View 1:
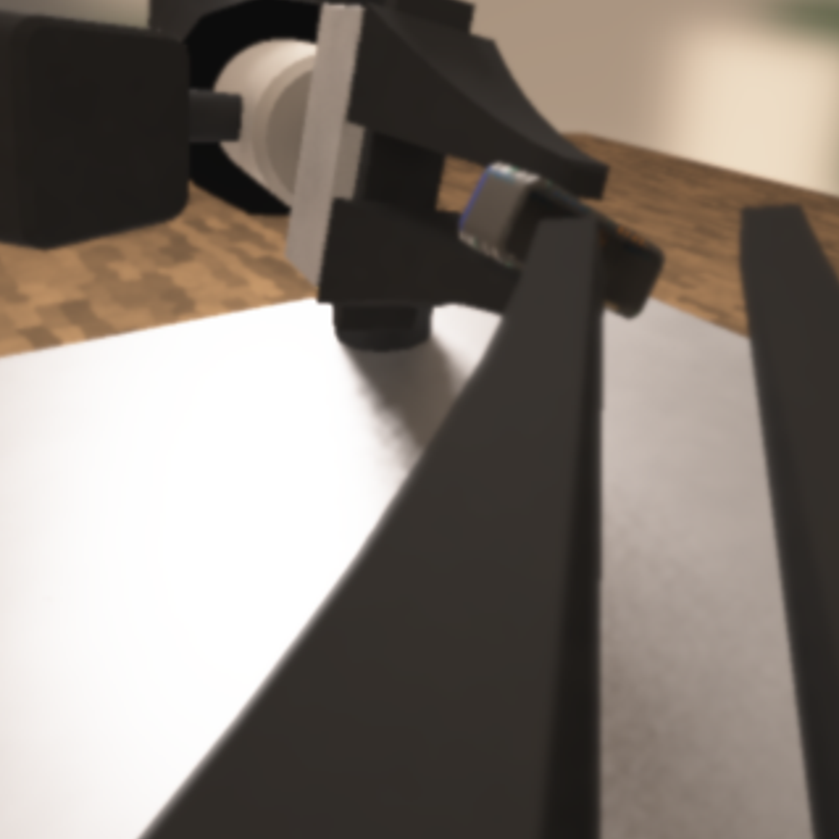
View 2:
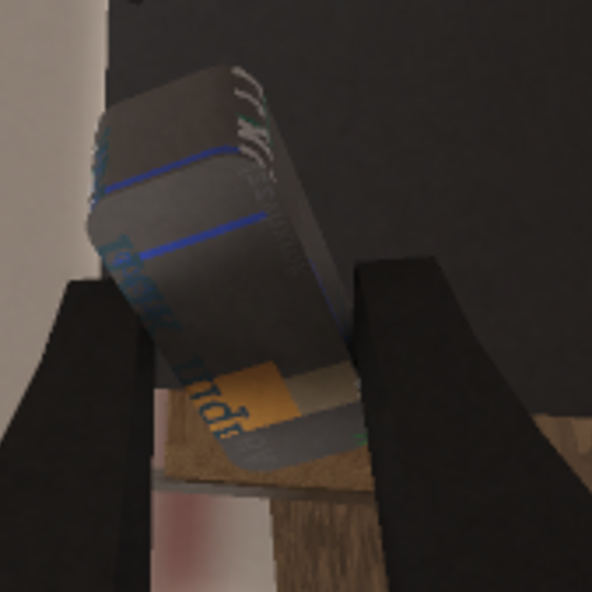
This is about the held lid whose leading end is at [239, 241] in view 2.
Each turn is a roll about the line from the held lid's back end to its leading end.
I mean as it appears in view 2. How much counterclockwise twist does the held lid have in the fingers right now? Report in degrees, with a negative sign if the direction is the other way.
18
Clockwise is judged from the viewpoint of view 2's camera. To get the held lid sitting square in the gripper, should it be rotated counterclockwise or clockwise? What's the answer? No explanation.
clockwise
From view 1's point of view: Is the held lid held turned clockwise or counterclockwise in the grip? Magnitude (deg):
clockwise, 18°
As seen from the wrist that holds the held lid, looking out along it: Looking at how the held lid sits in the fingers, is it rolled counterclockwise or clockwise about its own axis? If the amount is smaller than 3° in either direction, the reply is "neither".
counterclockwise
